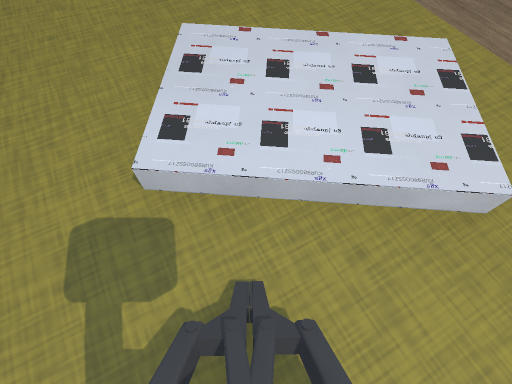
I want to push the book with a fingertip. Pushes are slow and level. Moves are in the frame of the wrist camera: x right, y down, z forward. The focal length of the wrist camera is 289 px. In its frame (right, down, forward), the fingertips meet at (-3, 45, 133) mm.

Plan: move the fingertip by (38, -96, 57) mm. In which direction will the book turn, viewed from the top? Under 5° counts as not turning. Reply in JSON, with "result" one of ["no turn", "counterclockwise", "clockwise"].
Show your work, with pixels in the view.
The push goes from (249, 288) to (308, 112).
In the view, it goes mostly up.
The center of mass is at (313, 105). Projected to the push's height, it's at (311, 110).
The push's line passes through the center of mass.
Pushing up, through the center of mass, slides it with almost no turn.
Answer: {"result": "no turn"}
